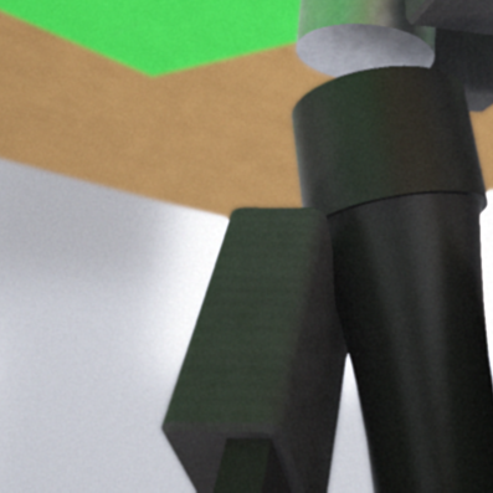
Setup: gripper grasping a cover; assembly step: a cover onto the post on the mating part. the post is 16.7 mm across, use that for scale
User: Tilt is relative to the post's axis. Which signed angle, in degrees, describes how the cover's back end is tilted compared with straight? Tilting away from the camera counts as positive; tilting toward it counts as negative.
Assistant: -3°
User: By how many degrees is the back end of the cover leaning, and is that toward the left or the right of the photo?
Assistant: 11°, toward the right.
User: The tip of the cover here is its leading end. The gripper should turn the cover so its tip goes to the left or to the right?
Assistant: So the tip goes to the right.
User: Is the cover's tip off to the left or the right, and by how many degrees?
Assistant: The left, 11°
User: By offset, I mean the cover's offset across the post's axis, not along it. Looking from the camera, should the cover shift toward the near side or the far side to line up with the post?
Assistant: Near side
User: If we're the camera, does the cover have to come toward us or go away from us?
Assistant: toward us
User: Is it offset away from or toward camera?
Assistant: Away
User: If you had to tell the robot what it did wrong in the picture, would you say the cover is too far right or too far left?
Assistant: I'd say it's too far right.
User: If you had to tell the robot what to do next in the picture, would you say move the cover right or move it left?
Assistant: I'd say move it left.
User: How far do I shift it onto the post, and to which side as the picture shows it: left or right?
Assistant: 2.0 mm to the left
